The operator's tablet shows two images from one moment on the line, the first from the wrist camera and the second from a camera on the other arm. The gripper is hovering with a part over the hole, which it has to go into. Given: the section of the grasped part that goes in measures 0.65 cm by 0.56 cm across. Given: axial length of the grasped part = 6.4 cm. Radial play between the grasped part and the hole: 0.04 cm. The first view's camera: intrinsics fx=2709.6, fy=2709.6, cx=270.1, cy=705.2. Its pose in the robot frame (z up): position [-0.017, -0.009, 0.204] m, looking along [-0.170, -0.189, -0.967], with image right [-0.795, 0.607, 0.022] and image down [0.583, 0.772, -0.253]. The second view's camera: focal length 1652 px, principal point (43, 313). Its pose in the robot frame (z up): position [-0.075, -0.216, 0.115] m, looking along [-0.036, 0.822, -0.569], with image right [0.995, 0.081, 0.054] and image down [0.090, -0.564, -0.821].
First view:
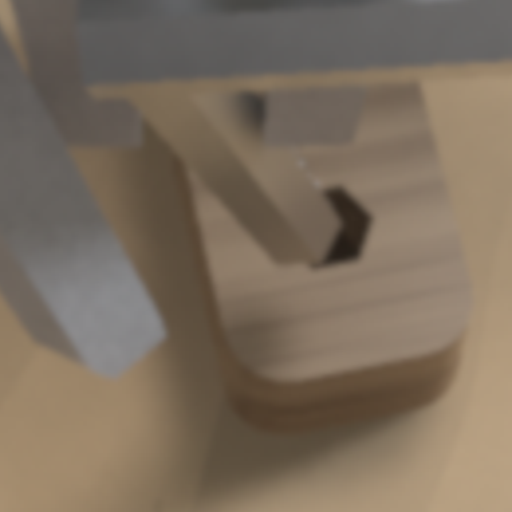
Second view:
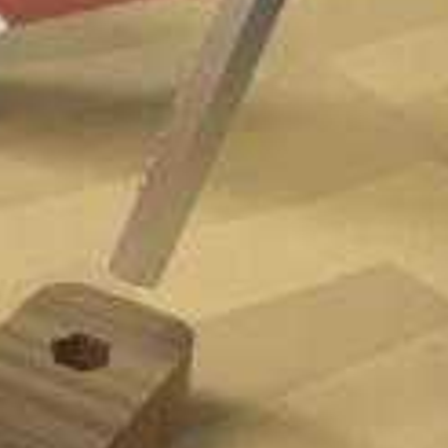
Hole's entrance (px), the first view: (327, 227)
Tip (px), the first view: (298, 226)
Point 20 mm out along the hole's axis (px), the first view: (339, 105)
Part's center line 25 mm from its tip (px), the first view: (249, 163)
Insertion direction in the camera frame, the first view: [-0.02, 0.25, 0.97]
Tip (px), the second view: (132, 273)
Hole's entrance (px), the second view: (82, 352)
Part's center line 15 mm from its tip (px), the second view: (188, 147)
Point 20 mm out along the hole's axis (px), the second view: (95, 188)
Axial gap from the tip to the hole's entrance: 9.2 mm
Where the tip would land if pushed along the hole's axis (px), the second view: (125, 346)
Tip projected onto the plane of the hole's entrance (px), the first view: (294, 277)
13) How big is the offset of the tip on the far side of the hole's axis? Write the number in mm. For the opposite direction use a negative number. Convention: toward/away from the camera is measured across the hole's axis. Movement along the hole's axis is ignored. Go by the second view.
1.8
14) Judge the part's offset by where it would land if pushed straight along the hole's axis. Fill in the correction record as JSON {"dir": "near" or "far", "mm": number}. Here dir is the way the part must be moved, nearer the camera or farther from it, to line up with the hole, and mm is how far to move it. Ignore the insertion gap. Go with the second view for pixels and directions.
{"dir": "near", "mm": 1.8}
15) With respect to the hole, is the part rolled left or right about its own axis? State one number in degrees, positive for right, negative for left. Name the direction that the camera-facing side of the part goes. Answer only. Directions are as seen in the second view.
-12
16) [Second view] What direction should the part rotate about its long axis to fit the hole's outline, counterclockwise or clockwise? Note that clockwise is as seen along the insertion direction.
Counterclockwise
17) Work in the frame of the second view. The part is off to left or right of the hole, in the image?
Right
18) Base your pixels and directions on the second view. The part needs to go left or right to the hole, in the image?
Left
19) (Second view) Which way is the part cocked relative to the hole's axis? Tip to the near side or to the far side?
Near side
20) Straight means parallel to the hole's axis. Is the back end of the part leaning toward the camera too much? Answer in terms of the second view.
No
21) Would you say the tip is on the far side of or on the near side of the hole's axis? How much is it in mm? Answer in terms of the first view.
Near side, 4.4 mm
